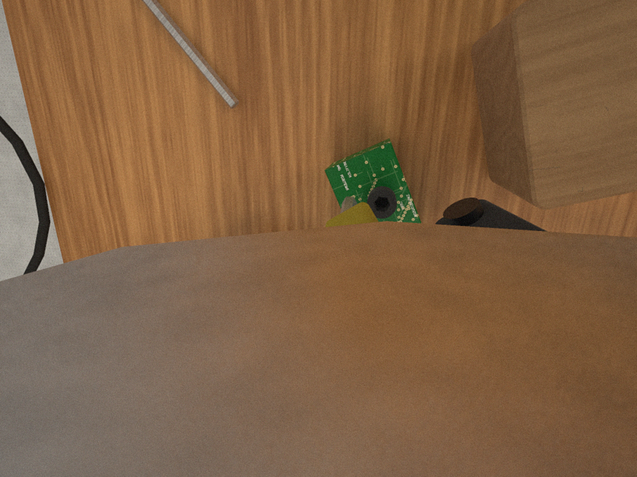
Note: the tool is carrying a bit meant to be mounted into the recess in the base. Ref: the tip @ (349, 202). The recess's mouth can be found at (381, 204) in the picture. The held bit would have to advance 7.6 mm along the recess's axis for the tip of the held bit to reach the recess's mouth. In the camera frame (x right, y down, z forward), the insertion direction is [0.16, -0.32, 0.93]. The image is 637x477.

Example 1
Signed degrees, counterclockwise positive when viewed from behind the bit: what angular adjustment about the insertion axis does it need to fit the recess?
-7
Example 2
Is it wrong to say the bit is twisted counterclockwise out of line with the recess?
No
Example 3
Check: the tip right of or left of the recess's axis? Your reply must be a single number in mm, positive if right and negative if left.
-10.9
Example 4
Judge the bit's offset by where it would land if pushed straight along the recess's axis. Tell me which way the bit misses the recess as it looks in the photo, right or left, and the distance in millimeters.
Left, 10.9 millimeters
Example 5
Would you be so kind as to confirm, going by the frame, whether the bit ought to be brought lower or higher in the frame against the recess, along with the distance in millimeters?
Lower, 2.0 mm
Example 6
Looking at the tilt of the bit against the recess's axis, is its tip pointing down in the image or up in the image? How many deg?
up, 5°
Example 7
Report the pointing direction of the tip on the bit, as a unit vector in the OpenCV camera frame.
[0.12, -0.41, 0.91]
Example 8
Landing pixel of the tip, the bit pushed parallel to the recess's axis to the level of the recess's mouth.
(351, 197)
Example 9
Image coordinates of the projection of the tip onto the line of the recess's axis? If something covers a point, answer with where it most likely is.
(381, 209)
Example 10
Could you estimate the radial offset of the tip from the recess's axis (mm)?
11.0 mm
